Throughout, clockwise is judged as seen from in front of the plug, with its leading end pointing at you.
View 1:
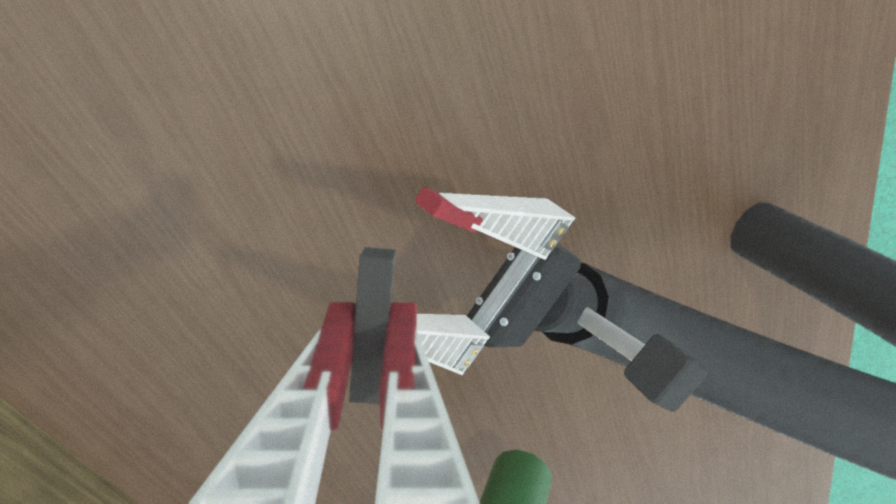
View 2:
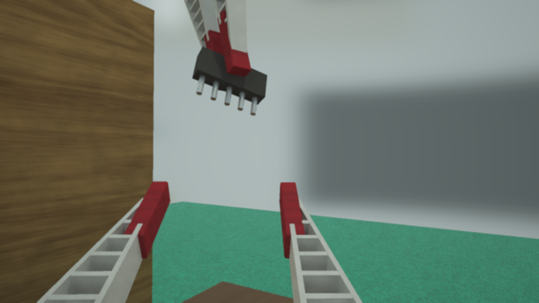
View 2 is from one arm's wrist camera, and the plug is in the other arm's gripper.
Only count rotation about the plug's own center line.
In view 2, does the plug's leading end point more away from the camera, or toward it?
Toward
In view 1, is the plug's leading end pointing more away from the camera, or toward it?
Away
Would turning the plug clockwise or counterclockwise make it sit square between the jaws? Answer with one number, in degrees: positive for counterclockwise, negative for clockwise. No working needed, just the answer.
-5
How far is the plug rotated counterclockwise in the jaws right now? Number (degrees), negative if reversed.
+5
